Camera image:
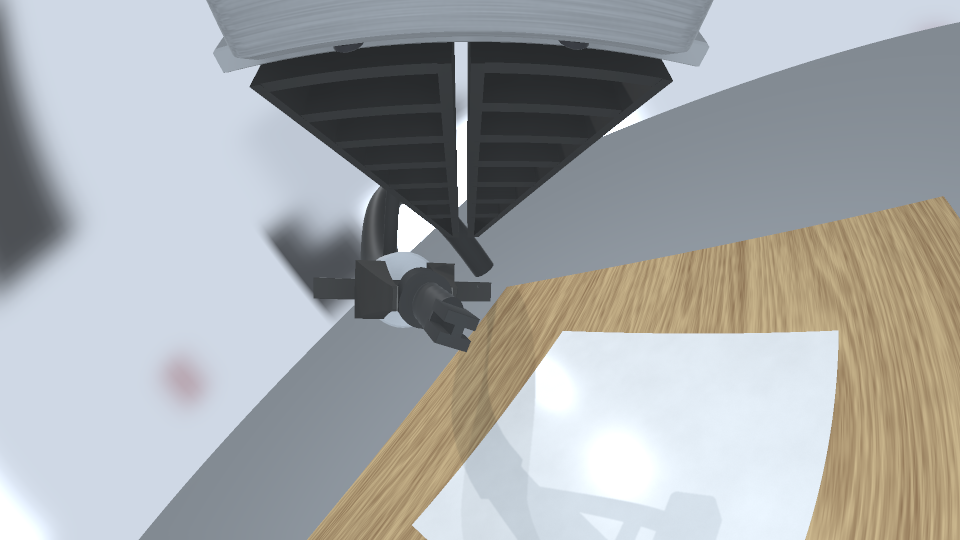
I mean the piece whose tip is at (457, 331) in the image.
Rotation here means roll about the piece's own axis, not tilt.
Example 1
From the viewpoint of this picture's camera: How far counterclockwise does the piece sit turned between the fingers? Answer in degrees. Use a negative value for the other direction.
-19

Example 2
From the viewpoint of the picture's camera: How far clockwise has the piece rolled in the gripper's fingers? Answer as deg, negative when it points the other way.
19

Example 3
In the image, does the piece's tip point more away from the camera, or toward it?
Toward
